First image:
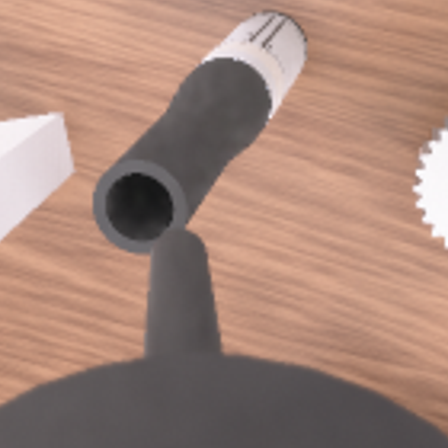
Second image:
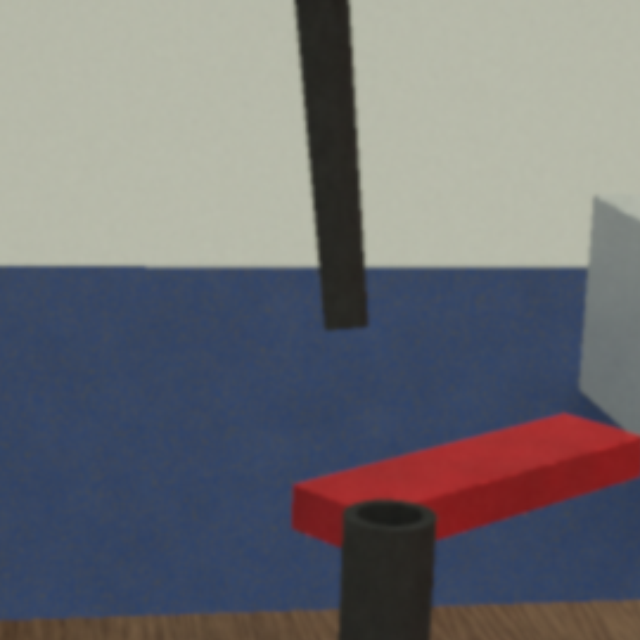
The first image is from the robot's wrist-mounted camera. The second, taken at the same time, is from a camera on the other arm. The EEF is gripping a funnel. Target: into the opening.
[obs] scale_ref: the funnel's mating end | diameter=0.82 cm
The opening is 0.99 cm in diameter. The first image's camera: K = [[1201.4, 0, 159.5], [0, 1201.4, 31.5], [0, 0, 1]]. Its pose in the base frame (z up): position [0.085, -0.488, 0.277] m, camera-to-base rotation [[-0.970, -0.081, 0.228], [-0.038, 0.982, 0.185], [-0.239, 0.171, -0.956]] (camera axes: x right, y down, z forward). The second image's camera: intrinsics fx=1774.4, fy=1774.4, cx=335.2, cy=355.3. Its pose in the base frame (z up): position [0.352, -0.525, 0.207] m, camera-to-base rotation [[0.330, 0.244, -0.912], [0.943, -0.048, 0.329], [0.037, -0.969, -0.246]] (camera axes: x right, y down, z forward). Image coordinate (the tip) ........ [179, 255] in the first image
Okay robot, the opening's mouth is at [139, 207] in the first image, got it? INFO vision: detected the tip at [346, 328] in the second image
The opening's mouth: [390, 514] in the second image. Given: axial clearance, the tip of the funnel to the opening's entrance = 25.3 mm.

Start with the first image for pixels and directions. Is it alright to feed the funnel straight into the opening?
No. Swing the funnel's tail end 14° left, pivoting on its tip. Shift the funnel 11.5 mm left and 3.2 mm toward the bottom of the picture. Then guide it straight in.
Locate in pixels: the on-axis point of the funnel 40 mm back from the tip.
[185, 416]
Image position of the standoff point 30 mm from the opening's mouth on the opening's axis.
[72, 288]
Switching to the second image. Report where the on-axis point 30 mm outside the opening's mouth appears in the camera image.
[399, 314]
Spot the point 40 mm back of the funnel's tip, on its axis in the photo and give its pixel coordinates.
[326, 57]
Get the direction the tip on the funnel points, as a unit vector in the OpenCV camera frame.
[0.07, 1.00, 0.03]
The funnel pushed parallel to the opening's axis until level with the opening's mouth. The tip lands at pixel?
[340, 491]
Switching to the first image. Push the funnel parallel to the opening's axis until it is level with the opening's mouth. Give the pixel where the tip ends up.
[220, 191]
